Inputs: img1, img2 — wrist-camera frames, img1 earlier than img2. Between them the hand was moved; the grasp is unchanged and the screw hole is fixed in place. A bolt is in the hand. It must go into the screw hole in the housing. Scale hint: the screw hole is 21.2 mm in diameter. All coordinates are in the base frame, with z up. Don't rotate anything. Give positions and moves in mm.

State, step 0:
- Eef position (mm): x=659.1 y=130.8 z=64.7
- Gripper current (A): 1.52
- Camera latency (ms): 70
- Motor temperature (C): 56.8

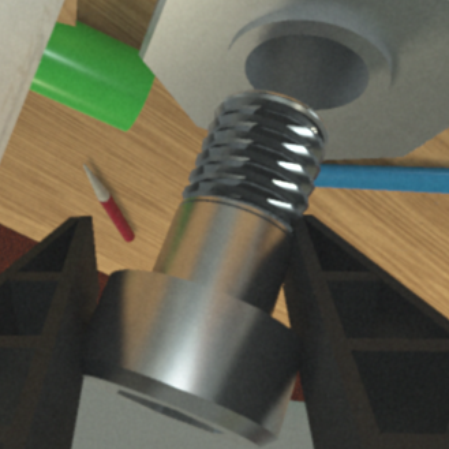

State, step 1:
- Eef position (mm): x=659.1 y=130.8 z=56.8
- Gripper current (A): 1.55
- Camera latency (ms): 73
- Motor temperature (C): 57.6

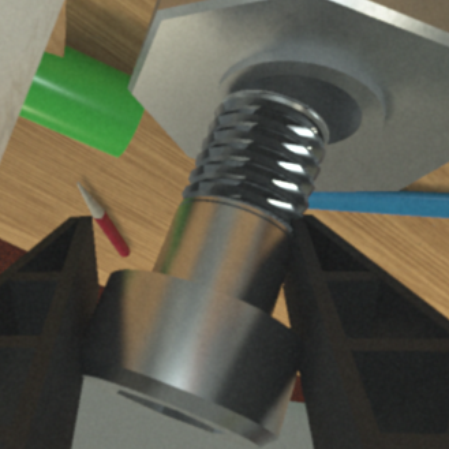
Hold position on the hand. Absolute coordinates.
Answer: x=659.1 y=130.8 z=56.8

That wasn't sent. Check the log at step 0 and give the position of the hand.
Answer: x=659.1 y=130.8 z=64.7

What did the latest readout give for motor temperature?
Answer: 57.6 C
